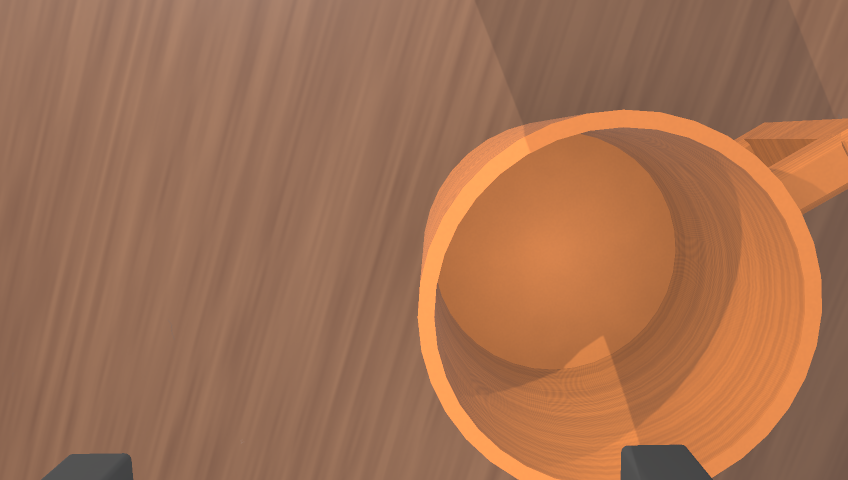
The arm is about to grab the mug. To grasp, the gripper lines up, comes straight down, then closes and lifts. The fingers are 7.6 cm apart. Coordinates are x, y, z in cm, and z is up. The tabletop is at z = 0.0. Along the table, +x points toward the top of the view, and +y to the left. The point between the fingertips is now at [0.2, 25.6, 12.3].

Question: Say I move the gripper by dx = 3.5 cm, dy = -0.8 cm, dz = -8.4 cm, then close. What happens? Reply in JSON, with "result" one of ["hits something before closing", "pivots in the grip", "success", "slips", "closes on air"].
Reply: {"result": "success"}

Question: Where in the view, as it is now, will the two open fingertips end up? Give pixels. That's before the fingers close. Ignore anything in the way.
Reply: [290, 202] and [572, 196]

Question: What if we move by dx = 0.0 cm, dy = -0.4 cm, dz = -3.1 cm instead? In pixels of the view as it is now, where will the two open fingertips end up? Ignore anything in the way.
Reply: [216, 400] and [597, 394]
